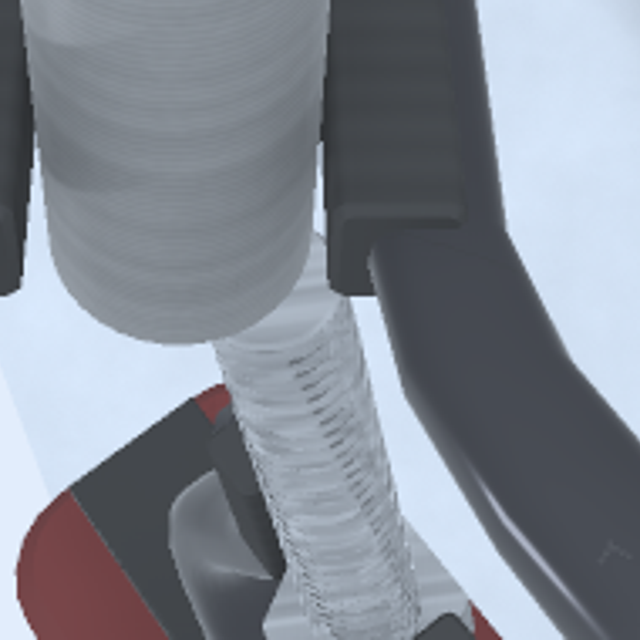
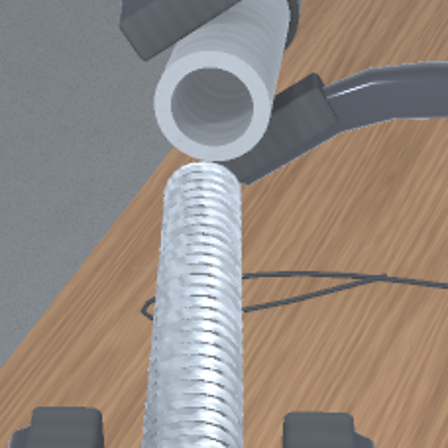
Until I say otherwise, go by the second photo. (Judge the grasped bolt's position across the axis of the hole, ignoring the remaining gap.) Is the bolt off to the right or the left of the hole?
It's off to the right.

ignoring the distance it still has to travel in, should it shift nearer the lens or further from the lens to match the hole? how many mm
nearer the lens, 6.1 mm

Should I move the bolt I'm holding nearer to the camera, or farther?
I should move it nearer.

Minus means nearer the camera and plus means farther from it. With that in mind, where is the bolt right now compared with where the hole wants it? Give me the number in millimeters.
+6.1 mm

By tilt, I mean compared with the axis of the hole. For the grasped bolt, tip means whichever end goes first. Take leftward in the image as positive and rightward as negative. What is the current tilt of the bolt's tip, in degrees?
8°

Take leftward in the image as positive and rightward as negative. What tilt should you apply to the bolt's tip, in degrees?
-8°

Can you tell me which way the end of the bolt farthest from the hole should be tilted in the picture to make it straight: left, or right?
Left

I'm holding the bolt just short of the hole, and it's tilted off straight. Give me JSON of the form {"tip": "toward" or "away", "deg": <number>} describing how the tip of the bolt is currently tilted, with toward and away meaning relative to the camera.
{"tip": "toward", "deg": 6}

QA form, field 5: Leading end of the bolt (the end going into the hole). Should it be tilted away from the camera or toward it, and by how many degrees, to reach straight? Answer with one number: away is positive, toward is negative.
6°
